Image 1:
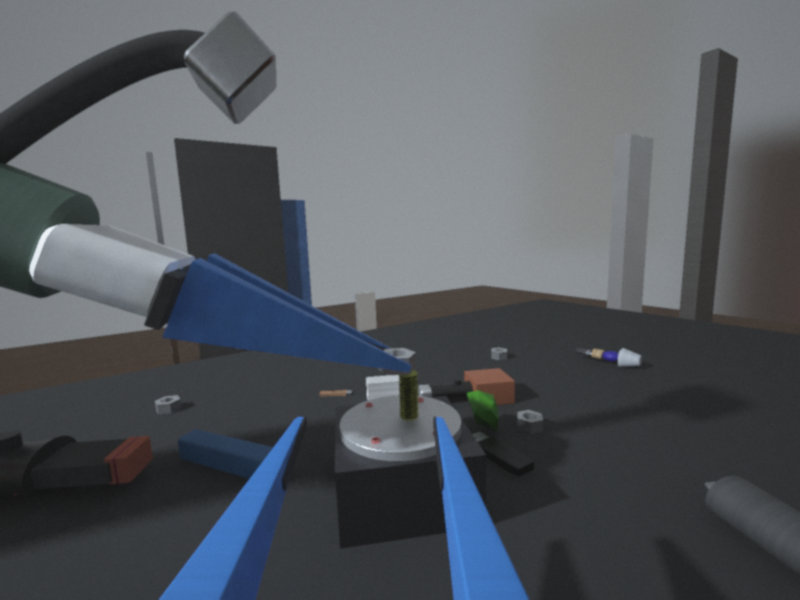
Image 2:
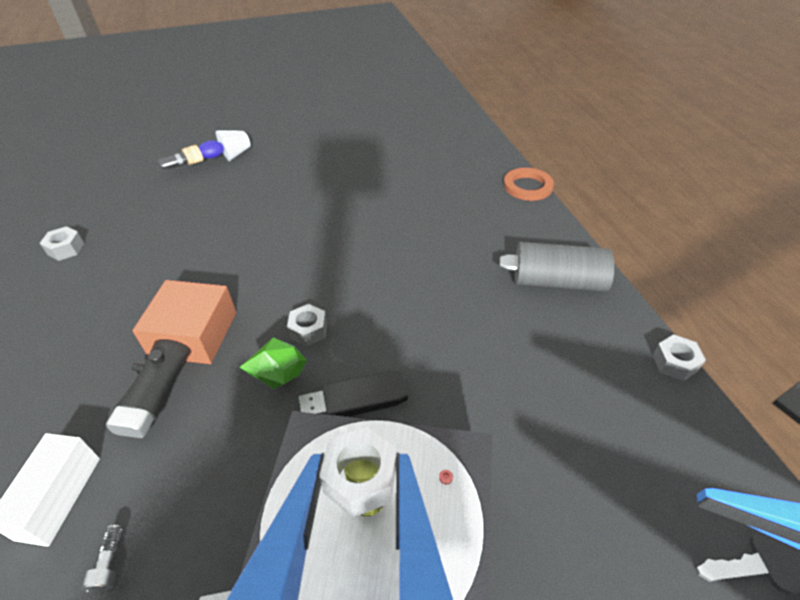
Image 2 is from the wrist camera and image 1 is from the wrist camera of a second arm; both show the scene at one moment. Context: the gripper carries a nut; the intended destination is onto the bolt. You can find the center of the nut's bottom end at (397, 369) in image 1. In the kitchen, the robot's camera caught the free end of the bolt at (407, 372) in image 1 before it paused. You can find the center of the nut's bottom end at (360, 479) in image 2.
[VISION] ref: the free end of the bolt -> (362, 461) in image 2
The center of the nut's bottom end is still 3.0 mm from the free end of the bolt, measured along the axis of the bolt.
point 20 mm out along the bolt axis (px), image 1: (406, 340)
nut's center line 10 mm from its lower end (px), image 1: (397, 353)
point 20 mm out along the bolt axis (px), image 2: (357, 427)
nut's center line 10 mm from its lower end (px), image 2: (358, 462)
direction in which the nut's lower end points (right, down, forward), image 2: [0.00, 0.71, 0.71]
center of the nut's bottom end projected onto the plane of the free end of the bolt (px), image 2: (361, 483)
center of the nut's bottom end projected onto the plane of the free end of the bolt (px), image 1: (397, 374)
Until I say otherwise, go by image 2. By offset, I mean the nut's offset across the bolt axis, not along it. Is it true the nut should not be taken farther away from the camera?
No
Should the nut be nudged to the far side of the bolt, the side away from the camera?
Yes
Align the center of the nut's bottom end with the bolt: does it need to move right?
yes
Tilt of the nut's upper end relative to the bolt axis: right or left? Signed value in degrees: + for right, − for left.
1
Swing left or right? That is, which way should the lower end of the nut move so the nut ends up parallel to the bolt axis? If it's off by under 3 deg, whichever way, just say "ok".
ok
